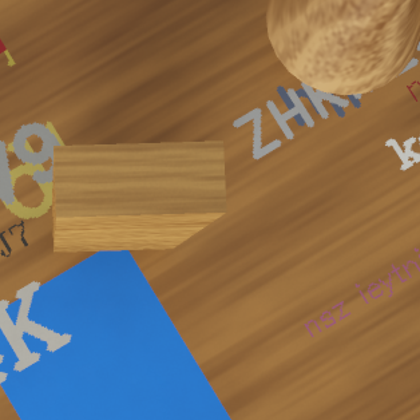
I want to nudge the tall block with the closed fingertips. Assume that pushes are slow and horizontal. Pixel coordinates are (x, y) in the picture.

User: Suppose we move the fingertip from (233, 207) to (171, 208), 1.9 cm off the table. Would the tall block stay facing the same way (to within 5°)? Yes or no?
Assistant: Yes
